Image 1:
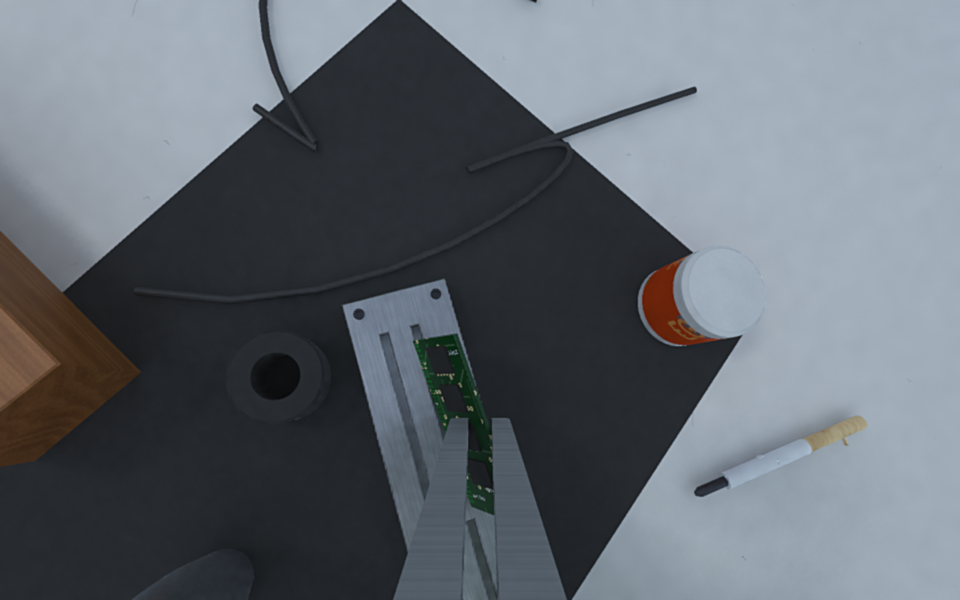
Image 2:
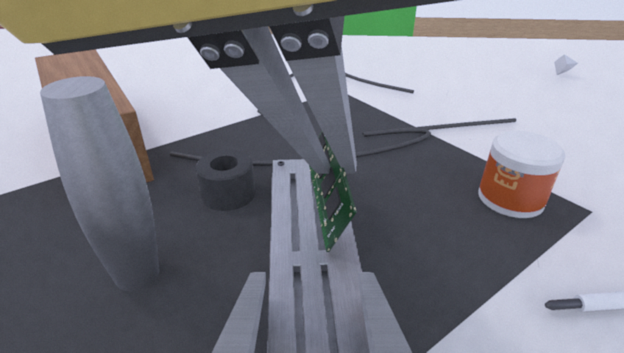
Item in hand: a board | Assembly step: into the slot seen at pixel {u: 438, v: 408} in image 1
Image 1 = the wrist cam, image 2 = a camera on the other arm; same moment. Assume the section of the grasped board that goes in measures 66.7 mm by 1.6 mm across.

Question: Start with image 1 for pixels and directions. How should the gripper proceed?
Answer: Swing the board's back end 23° left, pivoting on its leading end. Turn it 6° clockwise, as seen from its back end. Shift the board 1 mm left and 5 mm up in the image. Then slide it straight in.

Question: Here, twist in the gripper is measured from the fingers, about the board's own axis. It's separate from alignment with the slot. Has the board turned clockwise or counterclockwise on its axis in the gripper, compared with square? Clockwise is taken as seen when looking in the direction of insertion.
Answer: Counterclockwise

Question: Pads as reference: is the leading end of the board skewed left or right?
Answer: Left

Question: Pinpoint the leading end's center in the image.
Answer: (443, 423)

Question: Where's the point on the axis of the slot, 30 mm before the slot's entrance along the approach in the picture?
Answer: (448, 410)

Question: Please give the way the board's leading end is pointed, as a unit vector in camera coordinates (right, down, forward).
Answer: [-0.55, 0.13, 0.82]

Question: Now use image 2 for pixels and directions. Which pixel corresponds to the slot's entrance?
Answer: (317, 205)

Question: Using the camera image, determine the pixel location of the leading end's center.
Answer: (317, 200)

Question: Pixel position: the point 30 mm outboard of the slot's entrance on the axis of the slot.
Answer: (317, 160)

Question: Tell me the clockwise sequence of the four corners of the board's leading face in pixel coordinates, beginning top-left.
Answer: (307, 160), (310, 160), (328, 250), (325, 250)

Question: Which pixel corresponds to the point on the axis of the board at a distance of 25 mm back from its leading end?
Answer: (336, 167)

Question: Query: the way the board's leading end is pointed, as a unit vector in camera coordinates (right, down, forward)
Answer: [-0.38, 0.69, 0.61]

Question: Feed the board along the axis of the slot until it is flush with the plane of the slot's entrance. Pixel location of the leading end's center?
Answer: (316, 212)

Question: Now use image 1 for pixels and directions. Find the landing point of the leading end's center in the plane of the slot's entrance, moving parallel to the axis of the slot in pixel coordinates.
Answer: (441, 422)
